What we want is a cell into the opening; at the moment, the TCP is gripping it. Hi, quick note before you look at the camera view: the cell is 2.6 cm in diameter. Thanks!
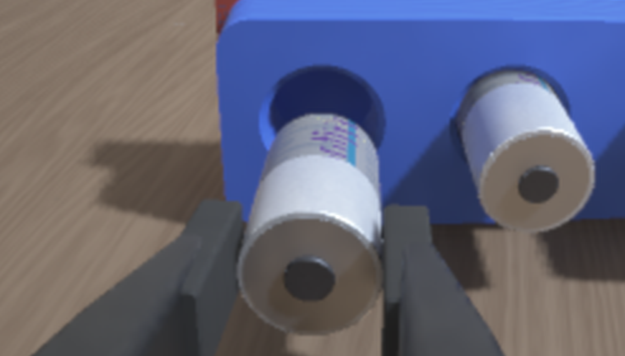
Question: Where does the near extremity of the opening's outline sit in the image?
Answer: (324, 72)
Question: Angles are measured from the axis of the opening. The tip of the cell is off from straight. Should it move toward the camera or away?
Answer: toward
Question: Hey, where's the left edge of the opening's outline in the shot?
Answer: (267, 121)
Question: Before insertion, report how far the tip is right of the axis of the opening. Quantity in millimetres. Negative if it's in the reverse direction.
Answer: 0
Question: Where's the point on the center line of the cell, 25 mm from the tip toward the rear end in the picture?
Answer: (316, 214)
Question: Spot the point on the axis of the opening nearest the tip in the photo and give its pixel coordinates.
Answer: (321, 149)
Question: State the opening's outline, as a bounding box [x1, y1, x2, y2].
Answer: [267, 73, 377, 172]
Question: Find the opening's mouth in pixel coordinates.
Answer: (322, 124)
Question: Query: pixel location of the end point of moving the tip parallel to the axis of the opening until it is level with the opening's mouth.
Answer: (323, 140)
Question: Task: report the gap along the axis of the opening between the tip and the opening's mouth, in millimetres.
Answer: 14
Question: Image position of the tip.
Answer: (322, 166)
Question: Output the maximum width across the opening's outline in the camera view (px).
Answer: 110
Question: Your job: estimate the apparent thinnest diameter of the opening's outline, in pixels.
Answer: 99
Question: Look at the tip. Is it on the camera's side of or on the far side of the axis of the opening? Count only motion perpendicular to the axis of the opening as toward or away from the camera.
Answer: far side
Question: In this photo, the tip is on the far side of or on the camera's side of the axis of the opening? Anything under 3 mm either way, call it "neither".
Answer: far side
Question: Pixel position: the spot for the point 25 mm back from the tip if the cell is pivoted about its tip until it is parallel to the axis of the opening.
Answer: (320, 224)
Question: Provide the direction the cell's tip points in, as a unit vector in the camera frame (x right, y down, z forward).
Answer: [-0.04, -0.29, 0.96]
